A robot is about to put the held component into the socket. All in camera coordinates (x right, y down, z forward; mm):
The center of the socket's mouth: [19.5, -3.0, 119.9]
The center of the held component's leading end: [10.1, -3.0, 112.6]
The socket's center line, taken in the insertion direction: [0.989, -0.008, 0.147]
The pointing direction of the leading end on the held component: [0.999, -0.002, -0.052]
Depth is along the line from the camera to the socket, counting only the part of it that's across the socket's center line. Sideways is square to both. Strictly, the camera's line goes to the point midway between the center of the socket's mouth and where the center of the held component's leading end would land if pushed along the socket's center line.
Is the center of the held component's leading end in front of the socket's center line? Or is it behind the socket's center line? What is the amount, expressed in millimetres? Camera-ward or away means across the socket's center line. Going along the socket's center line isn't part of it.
6 mm in front

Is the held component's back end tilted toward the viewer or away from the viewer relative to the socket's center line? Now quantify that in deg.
11° away

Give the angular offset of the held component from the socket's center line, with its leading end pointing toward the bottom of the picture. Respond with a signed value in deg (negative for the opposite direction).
0

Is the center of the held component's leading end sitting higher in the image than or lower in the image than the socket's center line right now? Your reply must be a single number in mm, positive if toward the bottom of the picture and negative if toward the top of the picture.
0
